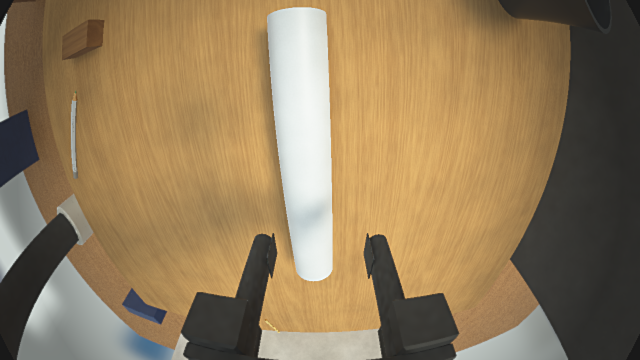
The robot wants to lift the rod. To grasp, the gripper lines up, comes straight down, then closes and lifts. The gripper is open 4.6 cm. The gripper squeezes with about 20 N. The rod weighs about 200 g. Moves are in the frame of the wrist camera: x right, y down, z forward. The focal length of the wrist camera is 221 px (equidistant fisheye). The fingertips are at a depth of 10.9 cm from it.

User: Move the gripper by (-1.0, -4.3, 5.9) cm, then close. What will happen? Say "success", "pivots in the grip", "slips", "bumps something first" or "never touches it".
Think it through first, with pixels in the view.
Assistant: Open fingertips: (278, 167) and (337, 167)
Their height above the table: 1.0 cm
Way in: clear.
The fingers overlap it by 2.6 cm from their tips.
Width at the pads: 3.6 cm
Once gripped, the pads press on it head-on.
Weight: about 200 g
Center of mass: (306, 169), 0.2 cm horizontally from the middle of where it's gripped
The pads can hold that.
Answer: success

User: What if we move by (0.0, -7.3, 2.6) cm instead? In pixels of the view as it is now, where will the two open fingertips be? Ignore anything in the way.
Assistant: (284, 117) and (356, 117)

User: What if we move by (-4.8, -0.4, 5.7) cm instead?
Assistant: (232, 215) and (287, 217)

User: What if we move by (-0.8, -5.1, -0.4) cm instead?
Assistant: (258, 142) and (351, 142)

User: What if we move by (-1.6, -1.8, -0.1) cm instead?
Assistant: (243, 207) and (333, 209)

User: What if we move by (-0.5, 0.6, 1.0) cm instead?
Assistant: (270, 248) and (352, 249)

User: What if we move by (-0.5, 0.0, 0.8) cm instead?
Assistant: (269, 238) and (352, 239)

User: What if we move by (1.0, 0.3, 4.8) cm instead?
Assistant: (303, 228) and (365, 228)
